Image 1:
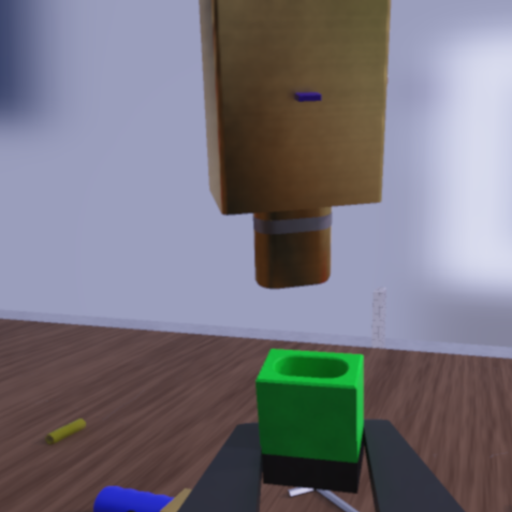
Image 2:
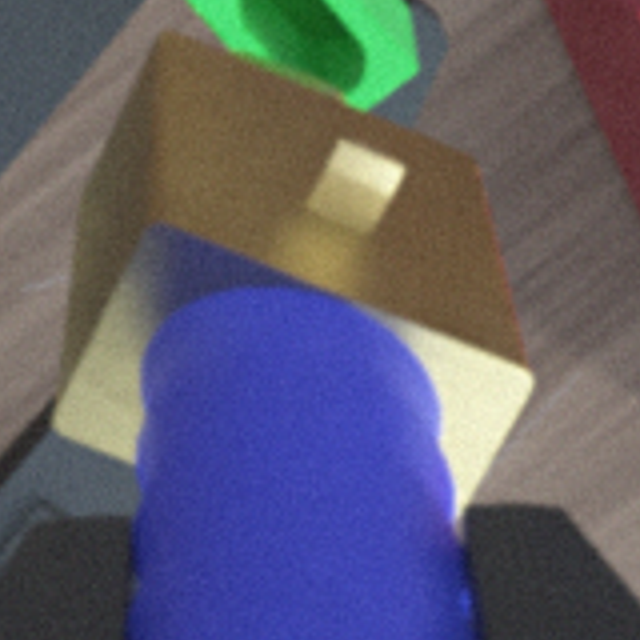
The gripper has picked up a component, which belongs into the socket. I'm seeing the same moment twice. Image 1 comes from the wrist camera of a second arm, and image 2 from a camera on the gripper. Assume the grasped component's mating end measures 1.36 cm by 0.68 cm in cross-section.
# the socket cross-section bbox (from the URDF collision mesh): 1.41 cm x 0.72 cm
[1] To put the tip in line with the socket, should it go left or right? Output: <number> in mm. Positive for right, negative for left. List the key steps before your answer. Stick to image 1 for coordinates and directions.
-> Tip at (293, 279), socket at (310, 366)
Gap along the axis ≈ 18.3 mm
Pushed straight in, it lands at (297, 369)
Its miss has a component of 13.3 px left
Scale that way ≈ 5.3 px/mm
Offset = 13.3 / 5.3 = 2.5 mm
Final answer: 2.5
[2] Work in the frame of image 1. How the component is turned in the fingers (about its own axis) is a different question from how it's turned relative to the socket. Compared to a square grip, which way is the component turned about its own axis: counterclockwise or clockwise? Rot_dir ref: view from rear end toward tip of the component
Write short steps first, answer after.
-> Across its tip, its midline runs from (257, 283) to (327, 276)
Square in the fingers, that would run from (265, 289) to (319, 270)
So it's rolled about 27° clockwise
Final answer: Clockwise
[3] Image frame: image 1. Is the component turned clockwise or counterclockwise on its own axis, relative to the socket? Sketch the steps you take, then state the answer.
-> Across its tip, its midline runs from (257, 283) to (327, 276)
Matched to the socket, that would run from (258, 277) to (328, 282)
So it's rolled about 26° counterclockwise
Final answer: Counterclockwise
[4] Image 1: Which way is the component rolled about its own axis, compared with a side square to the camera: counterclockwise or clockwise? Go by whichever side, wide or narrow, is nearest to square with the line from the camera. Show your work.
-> Across its tip, its midline runs from (257, 283) to (327, 276)
Square to the camera, that would run from (257, 279) to (329, 279)
So it's rolled about 14° counterclockwise
Final answer: Counterclockwise
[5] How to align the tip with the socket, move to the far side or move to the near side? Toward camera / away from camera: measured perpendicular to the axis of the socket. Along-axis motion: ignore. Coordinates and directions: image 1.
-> Far side
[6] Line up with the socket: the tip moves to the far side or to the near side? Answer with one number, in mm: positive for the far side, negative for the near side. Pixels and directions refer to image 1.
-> 0.9
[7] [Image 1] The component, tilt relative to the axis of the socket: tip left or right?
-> Left
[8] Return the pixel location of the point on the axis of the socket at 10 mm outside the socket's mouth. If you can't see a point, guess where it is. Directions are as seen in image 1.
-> (308, 318)
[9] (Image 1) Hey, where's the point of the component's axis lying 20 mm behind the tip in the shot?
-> (292, 169)
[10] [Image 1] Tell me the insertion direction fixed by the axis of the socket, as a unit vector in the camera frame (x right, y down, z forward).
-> [0.05, 0.93, 0.36]
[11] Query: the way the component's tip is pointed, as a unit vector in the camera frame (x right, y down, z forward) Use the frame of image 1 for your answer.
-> [0.01, 0.93, 0.37]
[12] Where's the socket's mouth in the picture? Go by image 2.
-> (300, 34)
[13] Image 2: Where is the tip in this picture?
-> (272, 101)
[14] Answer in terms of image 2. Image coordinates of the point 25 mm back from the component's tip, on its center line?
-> (280, 240)
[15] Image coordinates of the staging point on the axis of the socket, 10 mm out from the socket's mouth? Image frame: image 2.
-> (301, 74)
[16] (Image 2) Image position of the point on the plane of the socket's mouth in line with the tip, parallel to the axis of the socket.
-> (272, 24)
